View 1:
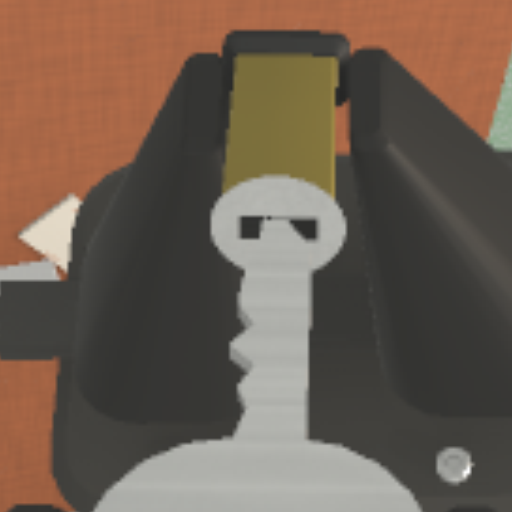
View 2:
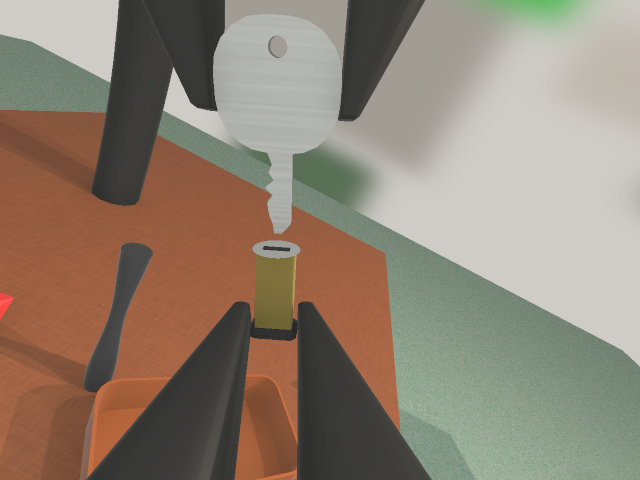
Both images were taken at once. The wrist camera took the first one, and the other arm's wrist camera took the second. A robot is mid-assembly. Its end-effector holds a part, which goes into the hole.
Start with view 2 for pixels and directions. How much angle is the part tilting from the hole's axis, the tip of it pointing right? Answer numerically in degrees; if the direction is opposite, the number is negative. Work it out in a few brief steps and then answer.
Tip at (278, 231)
30 mm back along its center line: (278, 117)
If it were straight, that would be at (282, 115)
The difference has a component of 3.4 px left
At about 4.27 px/mm, that's 3.4 / 4.27 = 0.8 mm
Its back end leans asin(0.8 / 30) = 2° that way, so its tip points right
=> +2
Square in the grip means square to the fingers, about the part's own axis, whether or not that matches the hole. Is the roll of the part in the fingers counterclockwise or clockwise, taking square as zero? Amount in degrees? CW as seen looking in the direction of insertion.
0 degrees
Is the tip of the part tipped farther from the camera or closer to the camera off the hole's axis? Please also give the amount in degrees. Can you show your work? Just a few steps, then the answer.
If it were straight, the part would be seen about 71° from end-on
It's seen about 61° from end-on
Its back end leans 71 - 61 = 10° closer to the camera, so its tip points farther from the camera
=> farther, 10 degrees
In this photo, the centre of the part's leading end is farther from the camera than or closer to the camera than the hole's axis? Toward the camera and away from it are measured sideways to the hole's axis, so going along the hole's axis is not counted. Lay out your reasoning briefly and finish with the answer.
View 2: tip at (278, 231), hole at (276, 248)
View 1: tip at (275, 226), hole at (278, 228)
Let g be the gap along the axis, d the offset away from view 2's camera, and s the offset to the right in view 2
s ≈ 0.4 mm
In view 2 it looks 4.7 mm out along the axis: 0.93 g + 0.37 d = 4.7
In view 1 it looks -0.1 mm out along the axis: 0.68 g - 0.72 d - 0.13 s = -0.1
Solving: g = 3.7 mm, d = 3.5 mm
=> farther
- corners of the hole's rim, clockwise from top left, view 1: (238, 216), (317, 217), (317, 240), (239, 238)
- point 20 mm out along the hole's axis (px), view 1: (269, 393)
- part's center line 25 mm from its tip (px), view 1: (262, 481)
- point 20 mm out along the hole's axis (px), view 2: (278, 173)
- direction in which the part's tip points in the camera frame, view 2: [-0.06, 0.86, 0.50]
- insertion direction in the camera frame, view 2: [-0.07, 0.94, 0.34]
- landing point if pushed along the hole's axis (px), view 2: (278, 244)
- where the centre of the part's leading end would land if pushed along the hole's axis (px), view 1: (276, 199)
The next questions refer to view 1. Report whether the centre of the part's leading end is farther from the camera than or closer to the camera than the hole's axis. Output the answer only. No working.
closer
